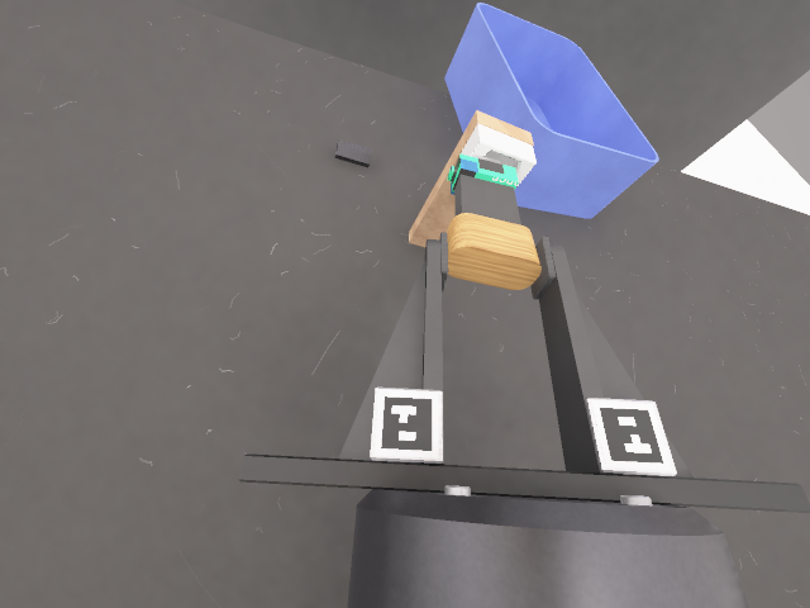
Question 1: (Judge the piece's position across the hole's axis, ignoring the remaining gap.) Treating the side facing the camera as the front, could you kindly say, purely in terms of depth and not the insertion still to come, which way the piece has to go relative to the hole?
Toward the back
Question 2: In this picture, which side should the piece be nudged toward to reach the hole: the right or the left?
It should be nudged toward the right.
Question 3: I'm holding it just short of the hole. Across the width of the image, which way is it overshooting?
To the left.
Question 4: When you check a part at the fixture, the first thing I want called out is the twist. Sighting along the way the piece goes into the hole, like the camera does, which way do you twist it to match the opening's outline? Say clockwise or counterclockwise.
clockwise
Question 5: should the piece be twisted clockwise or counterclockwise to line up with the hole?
clockwise
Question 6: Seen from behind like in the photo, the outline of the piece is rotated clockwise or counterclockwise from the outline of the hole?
counterclockwise
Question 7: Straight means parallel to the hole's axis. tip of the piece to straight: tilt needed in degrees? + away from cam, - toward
-7°
